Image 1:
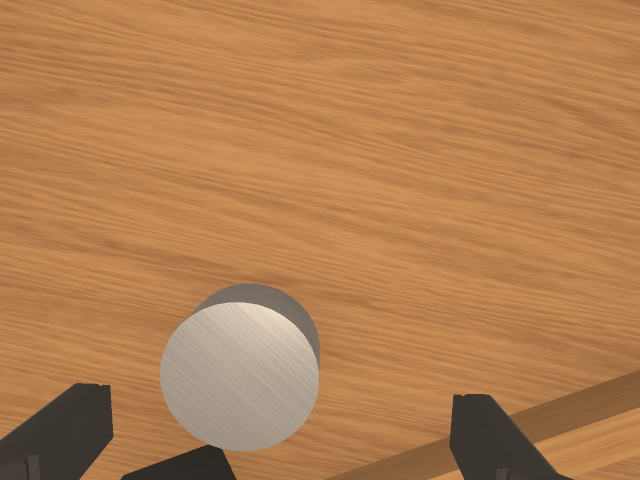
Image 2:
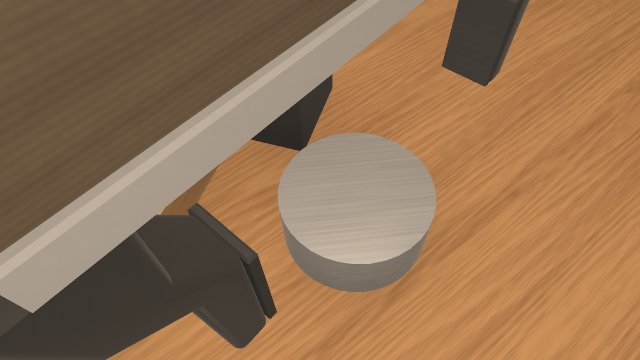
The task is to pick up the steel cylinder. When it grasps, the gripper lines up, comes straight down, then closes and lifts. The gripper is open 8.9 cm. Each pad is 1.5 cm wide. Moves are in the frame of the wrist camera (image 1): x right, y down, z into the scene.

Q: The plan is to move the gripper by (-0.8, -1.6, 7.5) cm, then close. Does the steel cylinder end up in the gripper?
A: No

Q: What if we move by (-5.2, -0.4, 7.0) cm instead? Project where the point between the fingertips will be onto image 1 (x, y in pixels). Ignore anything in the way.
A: (176, 337)

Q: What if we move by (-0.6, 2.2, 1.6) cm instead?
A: (267, 464)
